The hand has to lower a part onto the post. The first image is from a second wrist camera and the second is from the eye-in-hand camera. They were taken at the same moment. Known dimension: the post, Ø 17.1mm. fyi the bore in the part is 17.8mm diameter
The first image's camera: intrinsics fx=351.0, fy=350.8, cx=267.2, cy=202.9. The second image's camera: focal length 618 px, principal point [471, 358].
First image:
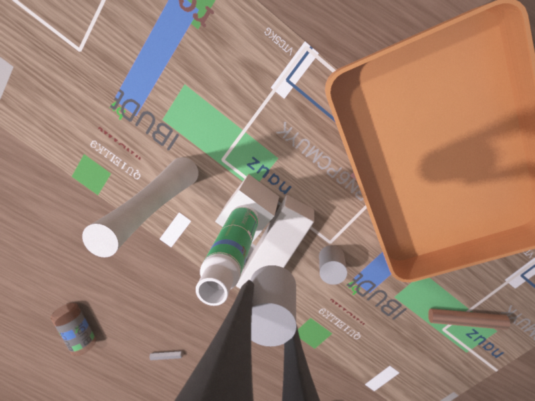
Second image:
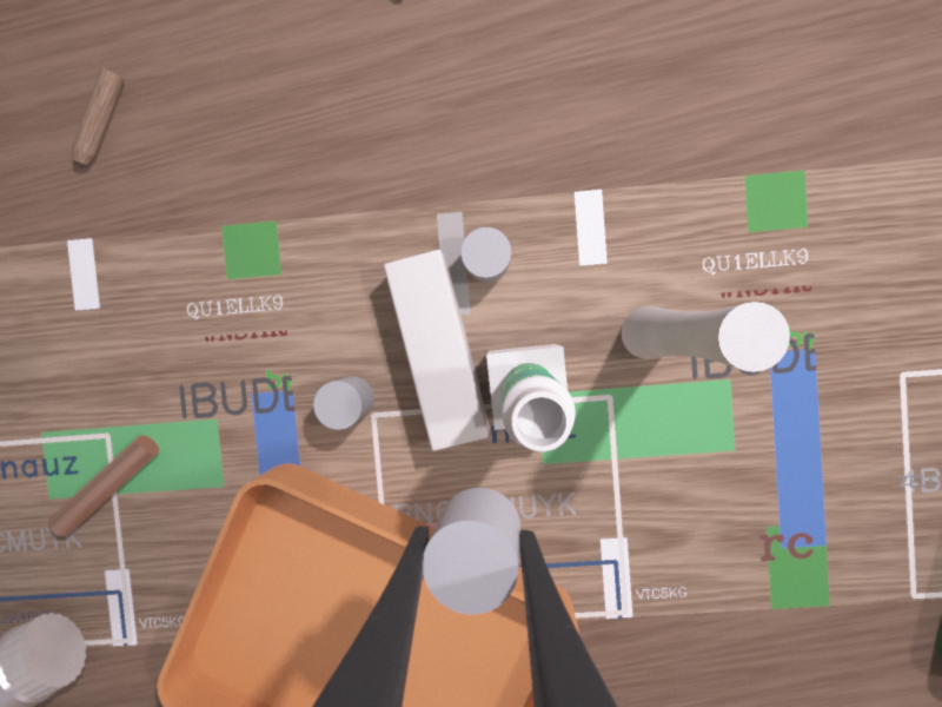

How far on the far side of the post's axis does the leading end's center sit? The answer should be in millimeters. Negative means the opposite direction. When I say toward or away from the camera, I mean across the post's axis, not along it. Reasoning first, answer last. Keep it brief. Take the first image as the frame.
Leading end at [272, 284], post at [211, 292]
Gap along the axis ≈ 3.8 mm
Pushed straight on, it lands at [273, 280]
Its miss has a component of 30.5 px toward the camera
Scale that way ≈ 1.63 px/mm
Offset = 30.5 / 1.63 = 18.7 mm
So: -18.7
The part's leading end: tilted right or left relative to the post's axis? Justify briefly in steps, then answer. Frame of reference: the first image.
Leading end at [272, 284]
20 mm back along its center line: [270, 312]
If it were straight, that would be at [268, 311]
The difference has a component of 2.3 px right
At about 2.3 px/mm, that's 2.3 / 2.3 = 1.0 mm
Its back end leans asin(1.0 / 20) = 3° that way, so its leading end points left
So: Left
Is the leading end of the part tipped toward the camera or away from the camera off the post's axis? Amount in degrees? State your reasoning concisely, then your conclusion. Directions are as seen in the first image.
Leading end at [272, 284]
20 mm back along its center line: [270, 312]
If it were straight, that would be at [268, 311]
The difference has a component of 0.3 px away from the camera
At about 1.87 px/mm, that's 0.3 / 1.87 = 0.2 mm
Its back end leans asin(0.2 / 20) = 1° that way, so its leading end points toward the camera
So: Toward, 1 degree
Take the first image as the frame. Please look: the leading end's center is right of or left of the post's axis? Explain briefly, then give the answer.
Leading end at [272, 284], post at [211, 292]
Gap along the axis ≈ 3.8 mm
Pushed straight on, it lands at [273, 280]
Its miss has a component of 55.4 px right
Scale that way ≈ 1.97 px/mm
Offset = 55.4 / 1.97 = 28.1 mm
So: Right
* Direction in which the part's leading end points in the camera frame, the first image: [0.07, -0.38, 0.92]
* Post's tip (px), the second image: [541, 421]
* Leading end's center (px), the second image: [480, 527]
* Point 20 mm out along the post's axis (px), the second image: [546, 434]
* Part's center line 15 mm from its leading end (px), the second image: [475, 546]
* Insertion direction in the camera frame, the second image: [0.05, -0.05, 1.00]
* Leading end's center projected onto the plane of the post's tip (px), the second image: [480, 522]
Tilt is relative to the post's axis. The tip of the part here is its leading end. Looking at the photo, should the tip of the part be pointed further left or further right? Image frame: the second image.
It should be pointed further left.
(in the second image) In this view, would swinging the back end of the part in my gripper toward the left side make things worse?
Yes
